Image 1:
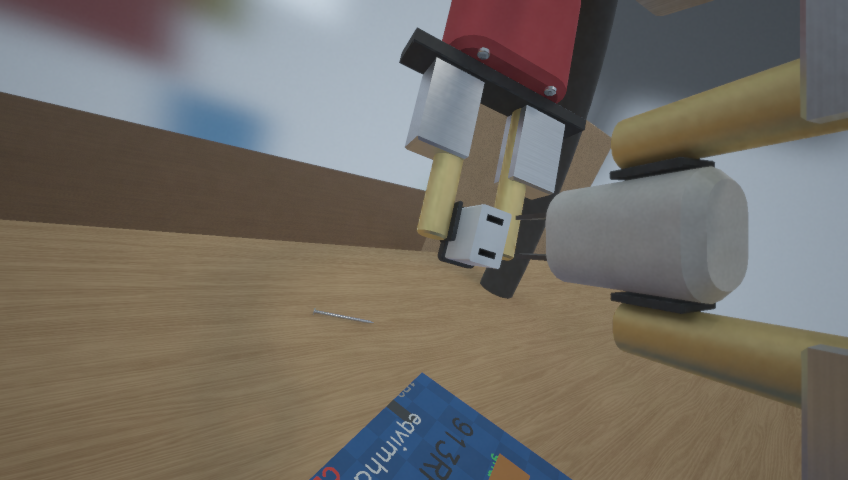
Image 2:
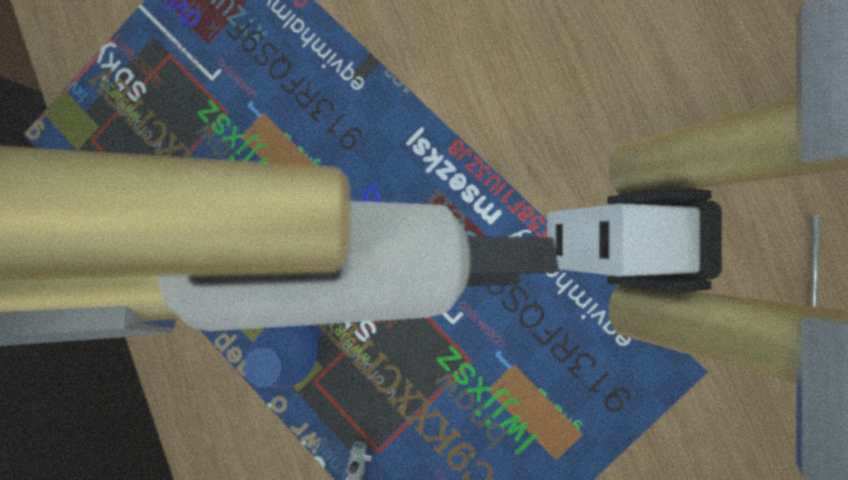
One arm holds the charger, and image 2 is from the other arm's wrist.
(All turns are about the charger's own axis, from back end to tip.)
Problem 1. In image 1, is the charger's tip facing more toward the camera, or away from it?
away
